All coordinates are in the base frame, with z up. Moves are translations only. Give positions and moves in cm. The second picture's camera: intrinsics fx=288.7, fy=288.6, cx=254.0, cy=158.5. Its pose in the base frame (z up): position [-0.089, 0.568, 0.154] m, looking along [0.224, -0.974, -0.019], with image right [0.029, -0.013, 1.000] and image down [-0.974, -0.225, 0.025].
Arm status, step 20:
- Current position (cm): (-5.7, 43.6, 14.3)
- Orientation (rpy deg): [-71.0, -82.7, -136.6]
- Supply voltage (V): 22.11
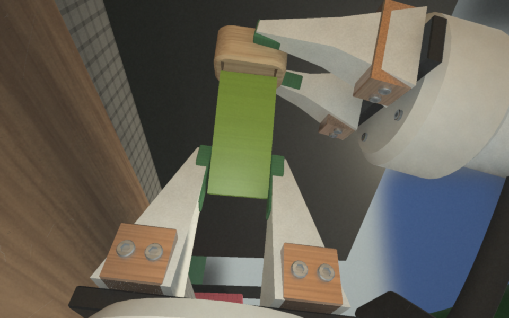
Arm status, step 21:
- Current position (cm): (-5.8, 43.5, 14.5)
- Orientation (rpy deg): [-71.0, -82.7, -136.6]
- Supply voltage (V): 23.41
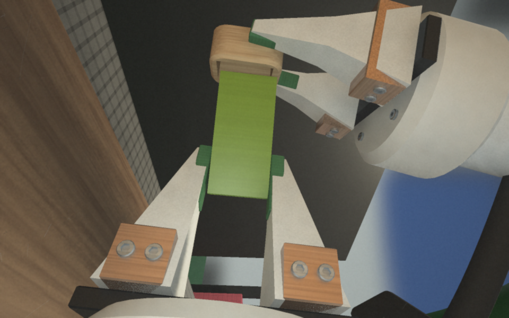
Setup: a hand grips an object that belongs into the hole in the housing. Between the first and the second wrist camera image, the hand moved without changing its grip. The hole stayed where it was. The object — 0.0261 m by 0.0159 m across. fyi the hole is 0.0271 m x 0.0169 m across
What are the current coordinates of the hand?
(-5.8, 43.5, 14.5)

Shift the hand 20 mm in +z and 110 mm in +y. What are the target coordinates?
(-5.8, 54.5, 16.5)

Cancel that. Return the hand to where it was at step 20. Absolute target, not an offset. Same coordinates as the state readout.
(-5.7, 43.6, 14.3)
